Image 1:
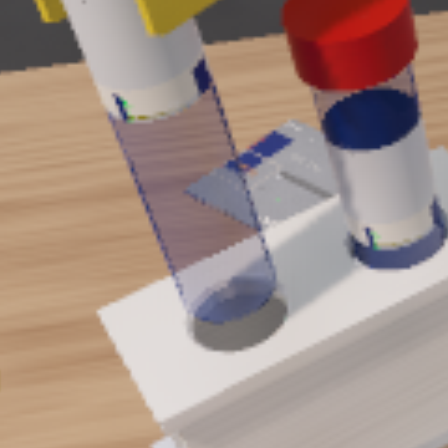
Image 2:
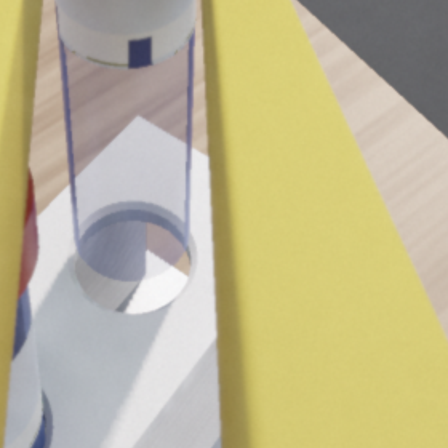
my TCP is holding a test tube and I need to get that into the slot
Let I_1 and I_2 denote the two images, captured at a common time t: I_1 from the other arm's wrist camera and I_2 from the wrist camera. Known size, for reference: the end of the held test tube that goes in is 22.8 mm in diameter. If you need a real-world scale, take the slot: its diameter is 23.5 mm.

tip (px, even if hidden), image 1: [230, 290]
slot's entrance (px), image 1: [238, 312]
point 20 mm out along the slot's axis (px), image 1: [215, 251]
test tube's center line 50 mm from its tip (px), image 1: [169, 120]
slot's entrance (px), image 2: [132, 255]
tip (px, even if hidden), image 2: [131, 232]
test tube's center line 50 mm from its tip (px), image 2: [127, 54]
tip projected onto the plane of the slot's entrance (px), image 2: [131, 255]
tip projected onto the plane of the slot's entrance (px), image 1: [238, 312]
